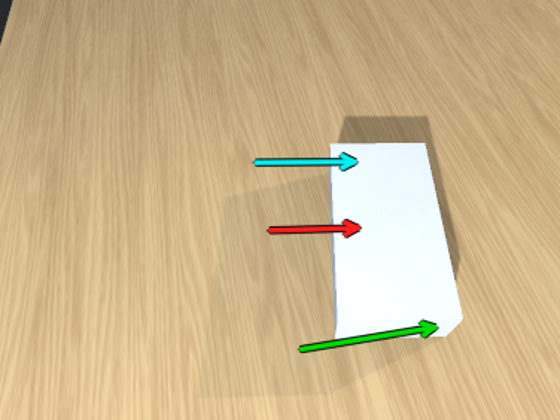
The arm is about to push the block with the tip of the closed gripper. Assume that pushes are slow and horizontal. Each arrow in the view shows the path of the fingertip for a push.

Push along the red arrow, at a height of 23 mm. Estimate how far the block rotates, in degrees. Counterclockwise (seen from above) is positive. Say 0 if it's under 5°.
0
